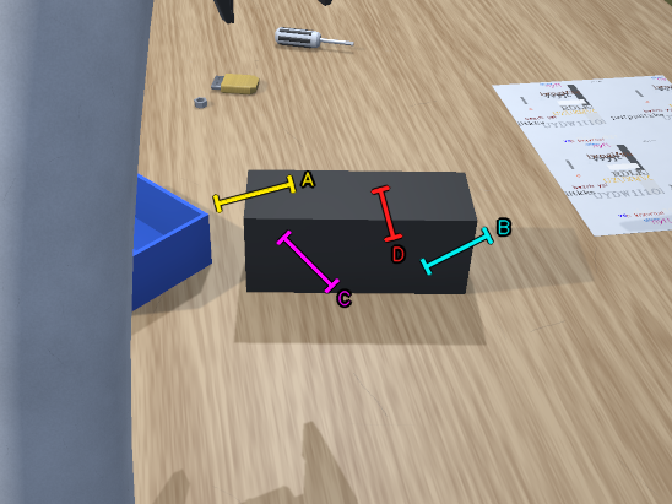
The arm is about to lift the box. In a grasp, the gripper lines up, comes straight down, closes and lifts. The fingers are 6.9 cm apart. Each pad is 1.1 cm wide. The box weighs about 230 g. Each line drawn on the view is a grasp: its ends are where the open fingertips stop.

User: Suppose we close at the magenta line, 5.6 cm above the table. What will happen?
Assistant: A finger hits the box on the way in.
